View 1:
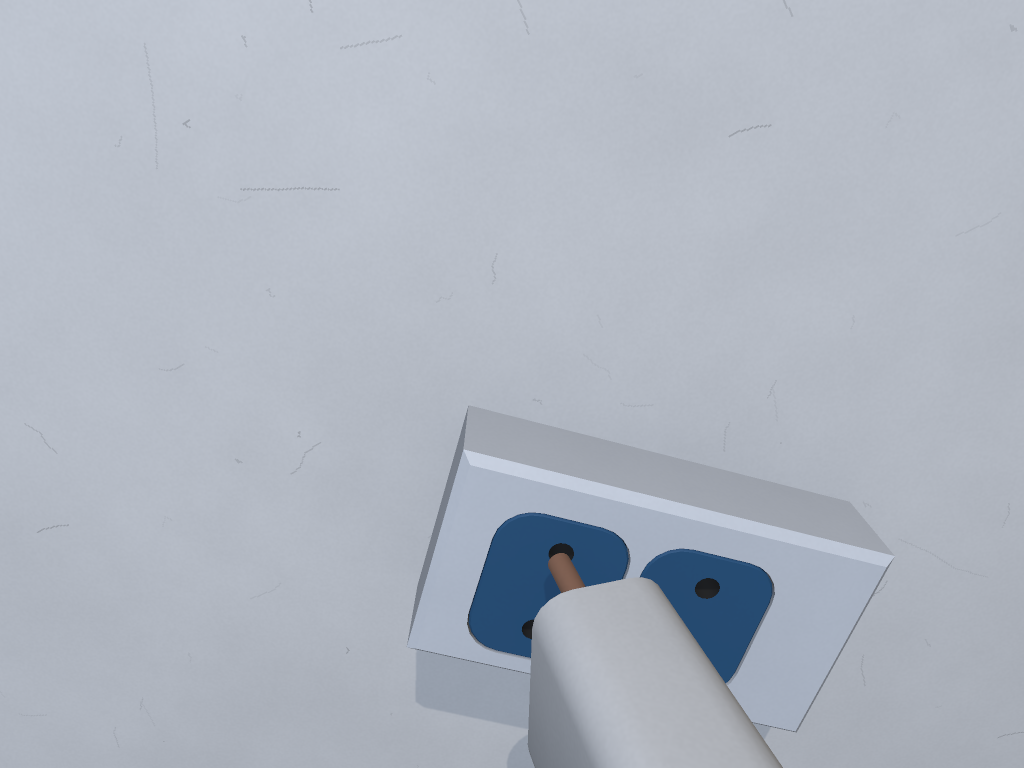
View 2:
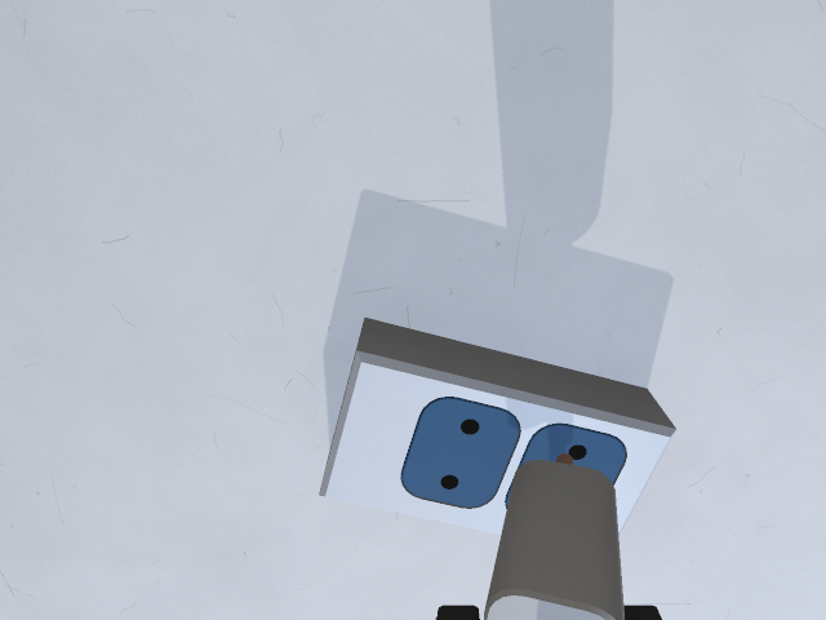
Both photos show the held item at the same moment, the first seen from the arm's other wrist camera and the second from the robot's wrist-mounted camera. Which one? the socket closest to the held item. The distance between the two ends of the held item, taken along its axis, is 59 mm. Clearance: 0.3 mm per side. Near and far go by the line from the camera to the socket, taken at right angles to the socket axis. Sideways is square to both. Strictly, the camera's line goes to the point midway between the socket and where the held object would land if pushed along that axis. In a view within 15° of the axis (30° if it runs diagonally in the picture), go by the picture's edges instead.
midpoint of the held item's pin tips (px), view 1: (555, 598)
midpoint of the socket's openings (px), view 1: (547, 592)
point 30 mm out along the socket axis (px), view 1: (557, 709)
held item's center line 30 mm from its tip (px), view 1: (618, 726)
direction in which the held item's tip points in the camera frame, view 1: [-0.28, -0.43, 0.86]
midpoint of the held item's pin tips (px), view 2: (561, 490)
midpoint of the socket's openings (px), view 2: (564, 479)
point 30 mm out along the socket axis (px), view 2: (596, 569)
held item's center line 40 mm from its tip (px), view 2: (553, 606)
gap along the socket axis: 3.1 mm
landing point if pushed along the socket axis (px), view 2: (559, 482)
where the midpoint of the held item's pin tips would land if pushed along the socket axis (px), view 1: (554, 588)
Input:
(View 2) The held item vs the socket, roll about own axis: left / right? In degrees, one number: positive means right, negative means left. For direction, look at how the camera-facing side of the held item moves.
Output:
-16
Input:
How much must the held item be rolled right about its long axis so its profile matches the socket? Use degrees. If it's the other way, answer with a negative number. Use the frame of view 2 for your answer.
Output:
+16
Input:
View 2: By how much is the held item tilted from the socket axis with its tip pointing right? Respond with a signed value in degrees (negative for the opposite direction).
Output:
+13
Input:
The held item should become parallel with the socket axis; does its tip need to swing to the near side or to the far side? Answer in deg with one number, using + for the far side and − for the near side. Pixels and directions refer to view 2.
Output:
-11
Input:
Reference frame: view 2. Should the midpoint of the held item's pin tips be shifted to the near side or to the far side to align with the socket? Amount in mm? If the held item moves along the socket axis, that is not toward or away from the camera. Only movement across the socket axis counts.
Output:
near side, 0.4 mm
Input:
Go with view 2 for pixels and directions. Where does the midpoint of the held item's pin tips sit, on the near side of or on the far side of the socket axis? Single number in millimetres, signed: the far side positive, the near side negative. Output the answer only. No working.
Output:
+0.4
